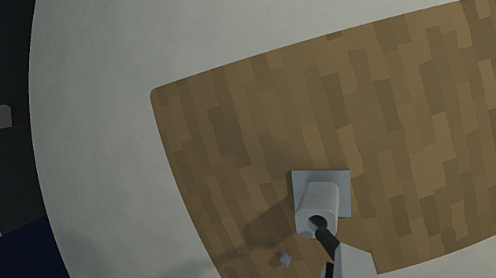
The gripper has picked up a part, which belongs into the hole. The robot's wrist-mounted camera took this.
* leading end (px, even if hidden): x=321, y=233
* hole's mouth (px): x=317, y=223
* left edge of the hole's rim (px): x=306, y=221
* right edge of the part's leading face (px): x=327, y=234
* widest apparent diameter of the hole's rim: 21 px
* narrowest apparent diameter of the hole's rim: 17 px
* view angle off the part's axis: 13.5°
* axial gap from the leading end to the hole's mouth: 13 mm
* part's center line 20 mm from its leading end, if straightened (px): x=319, y=249
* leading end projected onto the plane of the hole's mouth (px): x=323, y=224
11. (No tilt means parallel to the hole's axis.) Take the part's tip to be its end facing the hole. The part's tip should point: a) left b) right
b
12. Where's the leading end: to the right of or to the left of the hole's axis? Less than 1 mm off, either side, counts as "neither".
right
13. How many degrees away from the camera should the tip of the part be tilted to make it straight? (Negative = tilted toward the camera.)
-24.5°
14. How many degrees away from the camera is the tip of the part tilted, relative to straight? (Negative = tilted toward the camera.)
24.5°
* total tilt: 26.0°
